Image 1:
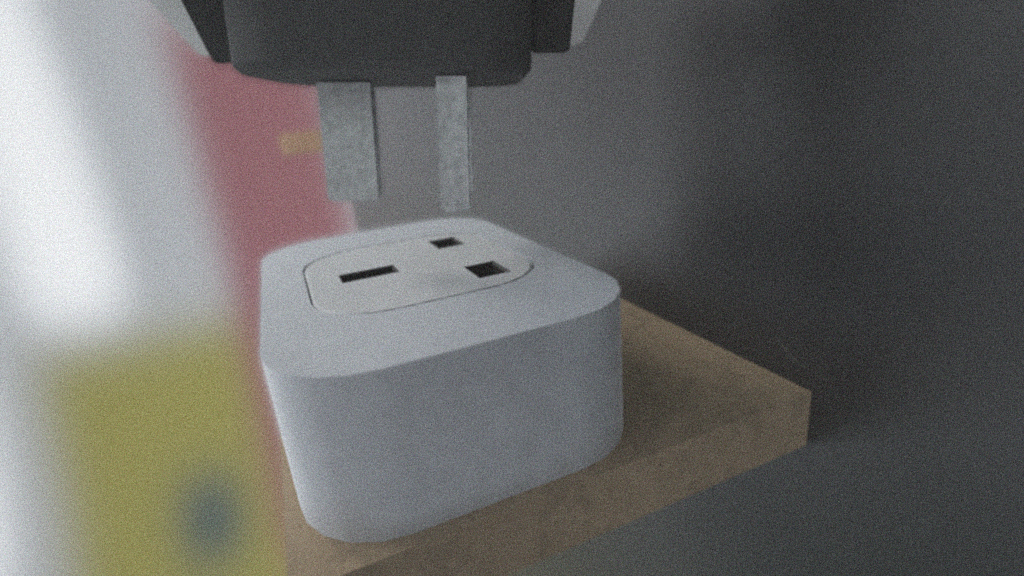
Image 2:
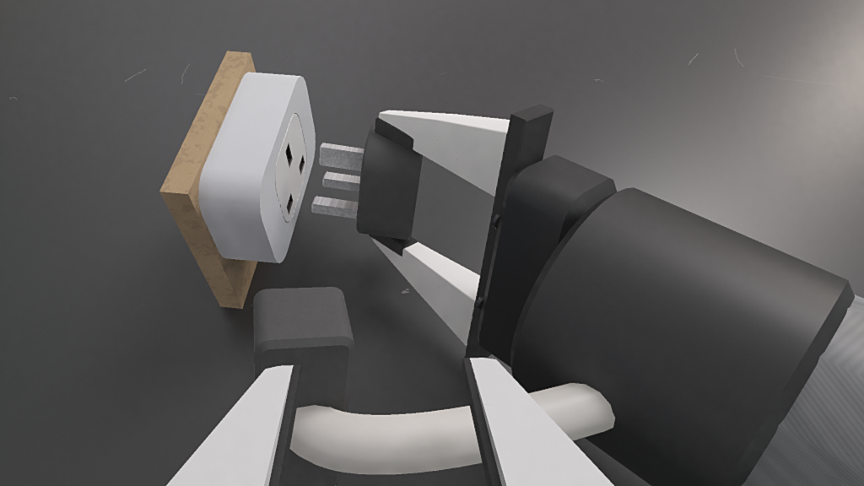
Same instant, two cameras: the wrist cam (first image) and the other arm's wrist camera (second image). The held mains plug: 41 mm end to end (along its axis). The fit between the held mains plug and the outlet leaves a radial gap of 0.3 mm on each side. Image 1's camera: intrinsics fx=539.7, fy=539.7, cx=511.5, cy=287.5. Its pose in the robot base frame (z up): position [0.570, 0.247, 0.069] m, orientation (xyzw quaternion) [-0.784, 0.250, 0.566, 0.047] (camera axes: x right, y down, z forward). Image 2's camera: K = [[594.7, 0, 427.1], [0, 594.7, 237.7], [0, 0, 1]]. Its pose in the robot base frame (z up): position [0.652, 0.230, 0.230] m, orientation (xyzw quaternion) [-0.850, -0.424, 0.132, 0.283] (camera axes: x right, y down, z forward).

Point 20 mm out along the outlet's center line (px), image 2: (340,172)
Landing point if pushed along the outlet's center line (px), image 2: (292,168)
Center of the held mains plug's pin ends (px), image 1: (402,199)

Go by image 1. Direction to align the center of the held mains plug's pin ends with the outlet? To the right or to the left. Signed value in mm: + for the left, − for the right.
0.0

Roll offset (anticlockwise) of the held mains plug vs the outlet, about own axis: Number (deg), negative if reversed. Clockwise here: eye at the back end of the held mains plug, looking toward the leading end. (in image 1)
-21.0

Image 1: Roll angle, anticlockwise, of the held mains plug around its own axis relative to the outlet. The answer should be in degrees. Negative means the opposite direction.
-21.0
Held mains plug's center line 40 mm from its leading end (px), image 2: (417,184)

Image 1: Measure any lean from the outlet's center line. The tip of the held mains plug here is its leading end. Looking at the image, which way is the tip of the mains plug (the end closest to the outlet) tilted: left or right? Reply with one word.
left

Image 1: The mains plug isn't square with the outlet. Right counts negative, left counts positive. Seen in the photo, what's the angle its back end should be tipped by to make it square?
5.3°

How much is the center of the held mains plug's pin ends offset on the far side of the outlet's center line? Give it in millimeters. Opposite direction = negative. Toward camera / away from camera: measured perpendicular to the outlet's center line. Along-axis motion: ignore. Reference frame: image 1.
0.0

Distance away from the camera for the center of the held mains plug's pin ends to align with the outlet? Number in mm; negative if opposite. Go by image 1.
0.0
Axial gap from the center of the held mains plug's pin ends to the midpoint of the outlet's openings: 11.3 mm
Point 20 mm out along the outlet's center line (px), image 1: (393,145)
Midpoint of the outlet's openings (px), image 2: (292,168)

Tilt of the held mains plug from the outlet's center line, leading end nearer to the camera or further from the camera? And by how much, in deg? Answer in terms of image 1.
Nearer, 1.2°
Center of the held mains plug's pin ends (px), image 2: (319,170)
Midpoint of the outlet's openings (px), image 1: (412,264)
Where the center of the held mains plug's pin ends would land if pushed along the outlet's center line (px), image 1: (412,264)
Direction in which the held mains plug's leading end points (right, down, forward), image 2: [-0.99, -0.14, -0.03]
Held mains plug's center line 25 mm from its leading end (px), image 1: (391,34)
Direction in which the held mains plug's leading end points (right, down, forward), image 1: [0.00, 0.96, 0.29]

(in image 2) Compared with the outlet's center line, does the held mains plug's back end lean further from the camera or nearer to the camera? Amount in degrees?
Further, 4.1°

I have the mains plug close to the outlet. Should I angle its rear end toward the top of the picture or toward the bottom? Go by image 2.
Top

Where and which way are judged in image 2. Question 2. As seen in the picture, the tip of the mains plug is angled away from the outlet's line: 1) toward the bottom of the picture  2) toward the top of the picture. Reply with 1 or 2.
2
